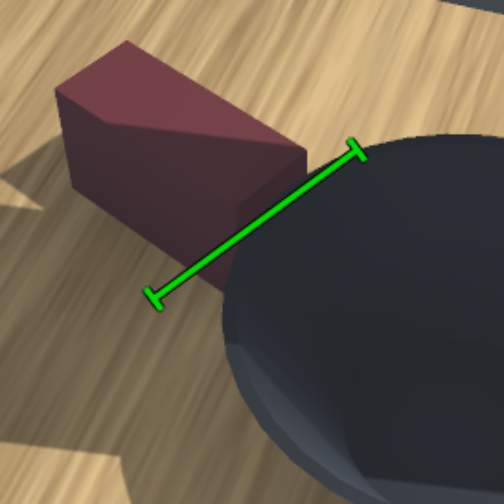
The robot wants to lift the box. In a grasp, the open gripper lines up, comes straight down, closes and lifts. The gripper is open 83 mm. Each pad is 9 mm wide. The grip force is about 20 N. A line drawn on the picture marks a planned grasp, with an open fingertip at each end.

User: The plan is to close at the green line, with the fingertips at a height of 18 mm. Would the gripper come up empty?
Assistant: No
